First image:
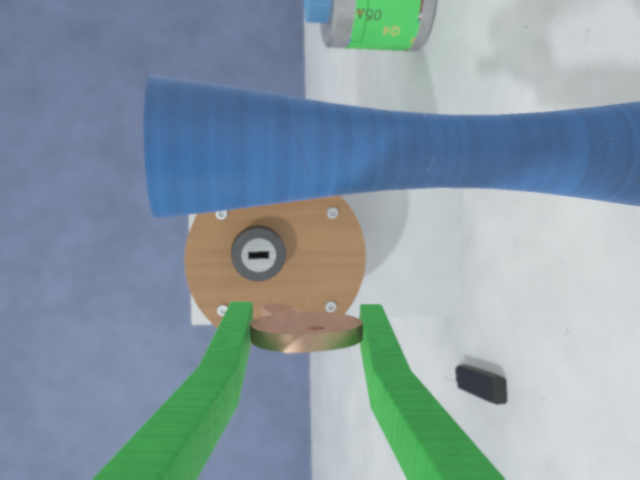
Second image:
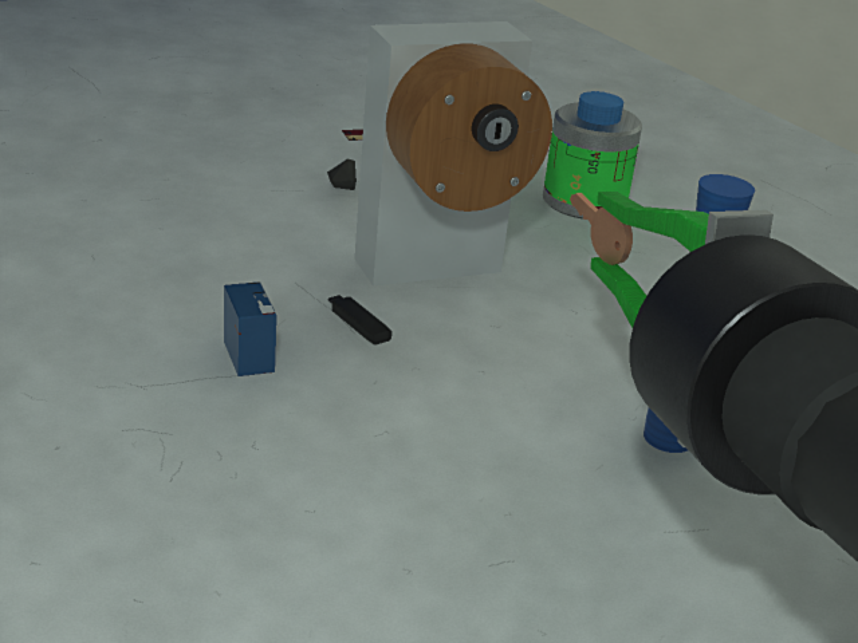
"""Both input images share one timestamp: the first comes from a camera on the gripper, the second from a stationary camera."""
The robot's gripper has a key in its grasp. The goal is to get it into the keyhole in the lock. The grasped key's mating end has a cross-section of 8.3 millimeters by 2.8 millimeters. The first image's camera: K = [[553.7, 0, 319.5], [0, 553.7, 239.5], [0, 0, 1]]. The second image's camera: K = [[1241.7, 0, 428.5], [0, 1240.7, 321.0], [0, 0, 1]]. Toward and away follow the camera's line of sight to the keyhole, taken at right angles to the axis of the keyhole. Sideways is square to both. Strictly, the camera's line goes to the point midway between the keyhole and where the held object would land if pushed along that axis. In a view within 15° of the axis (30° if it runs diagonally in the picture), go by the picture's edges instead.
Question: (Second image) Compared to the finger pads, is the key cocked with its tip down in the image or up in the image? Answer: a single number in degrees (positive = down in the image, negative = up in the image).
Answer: -17.0

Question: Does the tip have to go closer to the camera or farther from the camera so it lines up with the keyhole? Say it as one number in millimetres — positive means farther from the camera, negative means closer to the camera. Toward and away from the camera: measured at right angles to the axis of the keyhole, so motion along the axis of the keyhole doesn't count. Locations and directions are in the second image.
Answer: -1.3

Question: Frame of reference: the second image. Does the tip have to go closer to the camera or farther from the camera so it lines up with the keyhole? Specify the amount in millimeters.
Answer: Closer, 1.3 mm

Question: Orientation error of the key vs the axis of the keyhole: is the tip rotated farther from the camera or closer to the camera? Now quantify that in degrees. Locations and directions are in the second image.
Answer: Closer, 11.8°

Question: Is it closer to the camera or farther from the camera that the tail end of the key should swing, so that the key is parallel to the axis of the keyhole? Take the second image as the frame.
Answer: Closer

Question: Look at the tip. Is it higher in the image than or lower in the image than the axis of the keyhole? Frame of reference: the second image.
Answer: Higher
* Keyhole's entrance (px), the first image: (258, 255)
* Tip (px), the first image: (274, 308)
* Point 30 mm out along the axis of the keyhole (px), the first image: (263, 272)
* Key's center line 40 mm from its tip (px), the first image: (318, 338)
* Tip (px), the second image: (573, 197)
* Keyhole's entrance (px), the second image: (498, 130)
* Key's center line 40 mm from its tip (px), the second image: (622, 246)
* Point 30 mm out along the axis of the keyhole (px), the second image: (523, 154)
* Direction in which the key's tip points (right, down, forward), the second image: [-0.47, -0.61, 0.64]
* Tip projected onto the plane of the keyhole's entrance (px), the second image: (501, 130)
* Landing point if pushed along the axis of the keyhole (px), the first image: (258, 251)

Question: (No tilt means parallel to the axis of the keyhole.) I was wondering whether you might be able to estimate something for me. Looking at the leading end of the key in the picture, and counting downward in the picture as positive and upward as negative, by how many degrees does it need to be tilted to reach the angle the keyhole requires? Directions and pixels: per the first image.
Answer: -7.8°
